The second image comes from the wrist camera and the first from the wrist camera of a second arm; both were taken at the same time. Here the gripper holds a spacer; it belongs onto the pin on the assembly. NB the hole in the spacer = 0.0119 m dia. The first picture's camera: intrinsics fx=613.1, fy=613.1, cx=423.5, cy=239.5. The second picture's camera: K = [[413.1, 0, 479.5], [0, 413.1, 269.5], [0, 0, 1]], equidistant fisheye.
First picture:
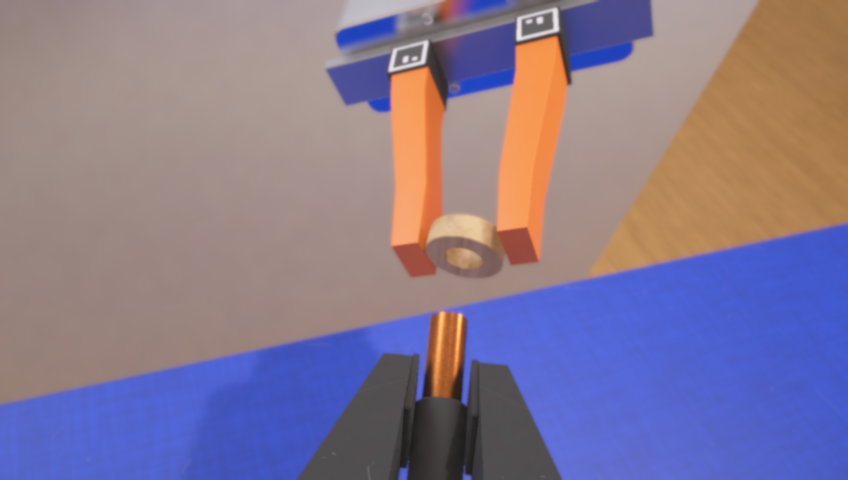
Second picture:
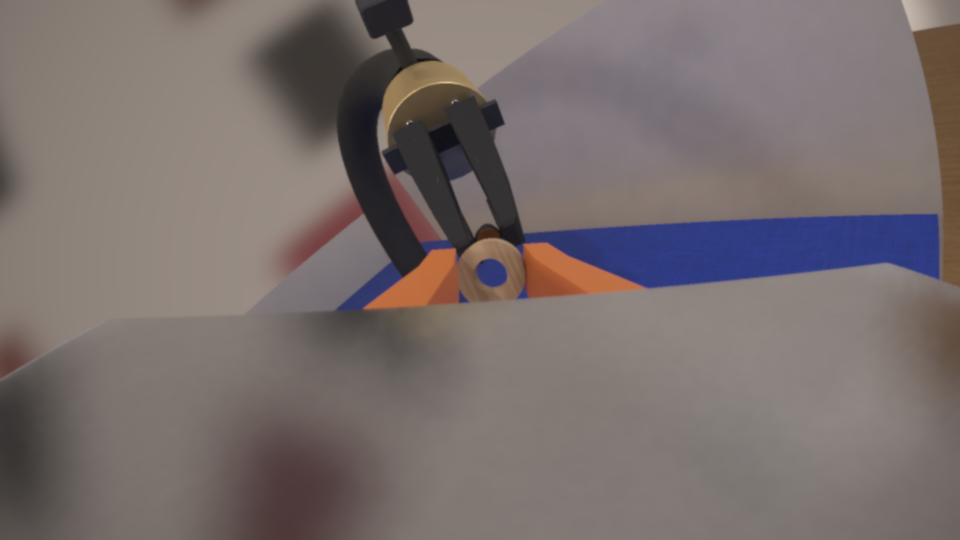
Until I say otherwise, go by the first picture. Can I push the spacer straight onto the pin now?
No. Swing the spacer's tail end 9 degrees left, pivoting on its leading end. Shift the spacer 2.6 mm left and 9.6 mm to the near side. Then push it straight on.
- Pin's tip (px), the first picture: (448, 319)
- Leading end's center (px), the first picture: (463, 258)
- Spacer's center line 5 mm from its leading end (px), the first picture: (466, 244)
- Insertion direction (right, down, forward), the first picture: [-0.10, 0.86, -0.51]
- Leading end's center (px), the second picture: (492, 271)
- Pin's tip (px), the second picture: (488, 241)
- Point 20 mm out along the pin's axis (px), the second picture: (489, 243)
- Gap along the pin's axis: 24.5 mm
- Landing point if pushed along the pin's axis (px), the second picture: (492, 264)
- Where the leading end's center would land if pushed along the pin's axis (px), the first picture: (457, 334)
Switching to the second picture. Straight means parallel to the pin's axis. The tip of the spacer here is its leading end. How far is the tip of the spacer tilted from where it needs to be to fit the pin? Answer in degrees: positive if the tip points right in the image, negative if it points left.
+8°
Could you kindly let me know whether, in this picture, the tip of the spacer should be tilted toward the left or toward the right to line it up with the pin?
The tip should be tilted toward the left.
